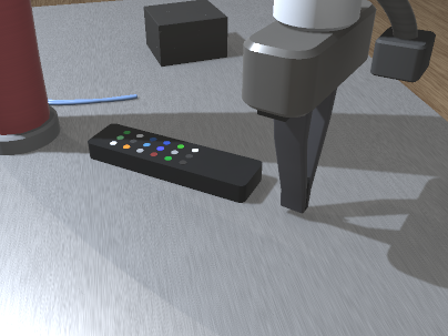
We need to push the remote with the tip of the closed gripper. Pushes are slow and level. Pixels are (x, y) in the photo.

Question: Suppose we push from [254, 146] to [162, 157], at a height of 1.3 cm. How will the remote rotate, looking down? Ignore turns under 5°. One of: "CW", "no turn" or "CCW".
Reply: CW
